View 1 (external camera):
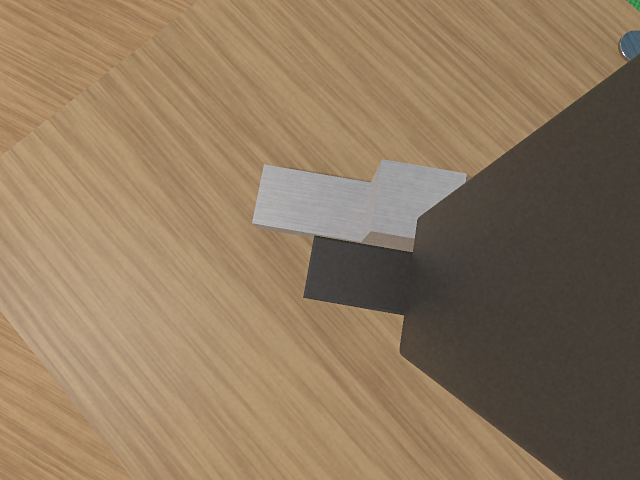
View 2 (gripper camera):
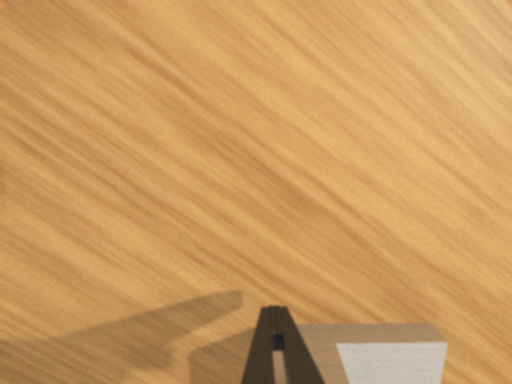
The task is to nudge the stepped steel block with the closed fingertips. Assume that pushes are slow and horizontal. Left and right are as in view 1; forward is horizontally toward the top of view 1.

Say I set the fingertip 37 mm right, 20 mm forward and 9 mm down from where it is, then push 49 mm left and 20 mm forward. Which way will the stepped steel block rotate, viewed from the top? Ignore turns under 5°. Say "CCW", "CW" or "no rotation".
no rotation
